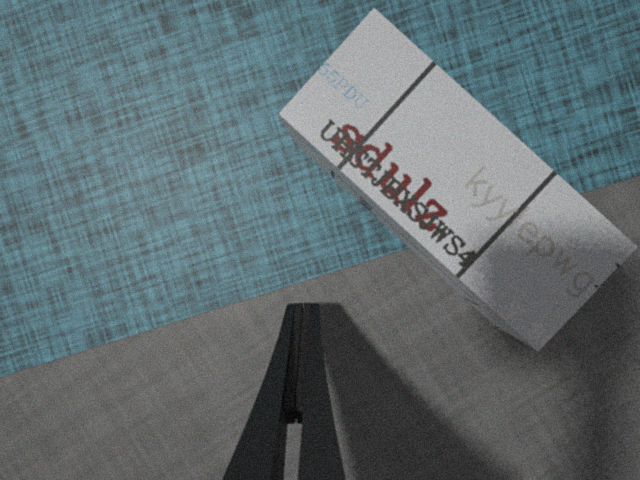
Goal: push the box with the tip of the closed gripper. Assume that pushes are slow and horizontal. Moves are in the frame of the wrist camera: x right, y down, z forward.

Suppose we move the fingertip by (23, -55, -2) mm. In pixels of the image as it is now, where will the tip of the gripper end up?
(383, 114)

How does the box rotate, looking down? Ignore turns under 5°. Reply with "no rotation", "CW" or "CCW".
CW

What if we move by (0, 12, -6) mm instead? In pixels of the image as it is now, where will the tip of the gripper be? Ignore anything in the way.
(302, 358)
